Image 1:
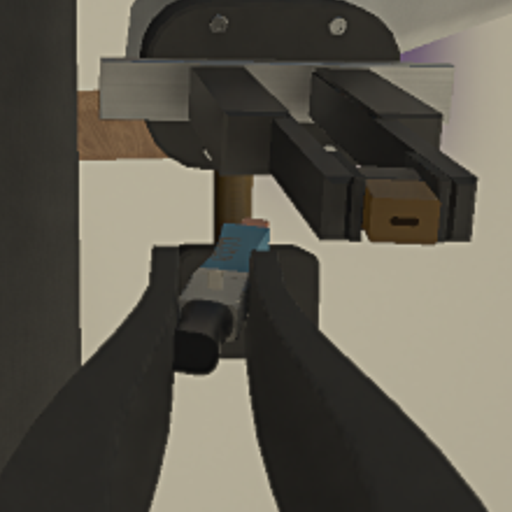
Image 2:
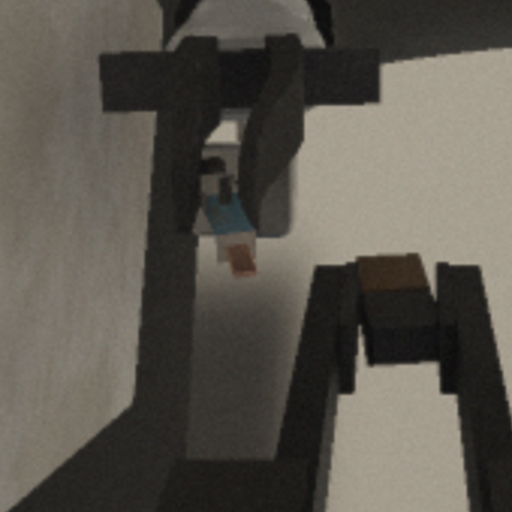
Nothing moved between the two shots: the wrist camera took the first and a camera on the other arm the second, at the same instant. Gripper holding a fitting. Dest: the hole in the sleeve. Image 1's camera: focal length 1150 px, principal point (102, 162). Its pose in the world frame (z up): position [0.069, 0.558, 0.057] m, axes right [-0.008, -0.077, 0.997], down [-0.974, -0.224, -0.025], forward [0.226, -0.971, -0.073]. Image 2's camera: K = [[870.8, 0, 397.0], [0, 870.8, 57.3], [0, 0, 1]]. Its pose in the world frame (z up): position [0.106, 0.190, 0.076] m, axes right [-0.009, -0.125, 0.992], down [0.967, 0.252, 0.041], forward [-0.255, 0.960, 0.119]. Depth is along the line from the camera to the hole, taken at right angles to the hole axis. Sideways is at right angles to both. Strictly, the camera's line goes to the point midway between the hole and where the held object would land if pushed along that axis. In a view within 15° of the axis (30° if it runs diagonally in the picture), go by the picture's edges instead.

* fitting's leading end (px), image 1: (256, 221)
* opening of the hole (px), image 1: (404, 221)
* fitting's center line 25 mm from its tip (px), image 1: (233, 266)
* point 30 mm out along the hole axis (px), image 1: (440, 278)
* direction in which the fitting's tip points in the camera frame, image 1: [0.27, -0.23, 0.94]
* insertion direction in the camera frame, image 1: [0.07, -0.24, 0.97]
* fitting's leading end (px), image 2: (245, 274)
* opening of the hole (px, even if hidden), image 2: (388, 275)
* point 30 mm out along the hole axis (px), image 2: (373, 212)
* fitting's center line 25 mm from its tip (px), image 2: (228, 222)
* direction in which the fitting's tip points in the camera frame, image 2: [0.31, 0.21, -0.93]
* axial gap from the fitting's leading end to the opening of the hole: 0.3 cm
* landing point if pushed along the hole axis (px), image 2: (244, 281)
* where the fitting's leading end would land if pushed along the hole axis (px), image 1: (255, 216)

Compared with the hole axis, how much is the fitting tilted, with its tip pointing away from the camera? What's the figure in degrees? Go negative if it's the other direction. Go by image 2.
1

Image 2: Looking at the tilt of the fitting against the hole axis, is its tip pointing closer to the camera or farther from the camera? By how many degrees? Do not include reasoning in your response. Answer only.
1° farther

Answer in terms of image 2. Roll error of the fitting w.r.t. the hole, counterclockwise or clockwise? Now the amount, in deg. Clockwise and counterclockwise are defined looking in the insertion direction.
0°

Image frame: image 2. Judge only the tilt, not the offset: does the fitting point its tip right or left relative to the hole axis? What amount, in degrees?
11° right

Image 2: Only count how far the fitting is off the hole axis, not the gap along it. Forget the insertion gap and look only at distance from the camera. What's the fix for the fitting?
Move it away from the camera.

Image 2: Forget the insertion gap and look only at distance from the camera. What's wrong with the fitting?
Too close to the camera.

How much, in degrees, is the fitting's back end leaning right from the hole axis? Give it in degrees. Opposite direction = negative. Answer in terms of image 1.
-10

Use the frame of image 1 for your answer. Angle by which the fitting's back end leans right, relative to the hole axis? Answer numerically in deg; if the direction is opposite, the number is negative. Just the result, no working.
-10

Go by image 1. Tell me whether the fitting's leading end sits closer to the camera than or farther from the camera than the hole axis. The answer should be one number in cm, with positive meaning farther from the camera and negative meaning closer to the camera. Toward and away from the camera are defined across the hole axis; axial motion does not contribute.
-1.1
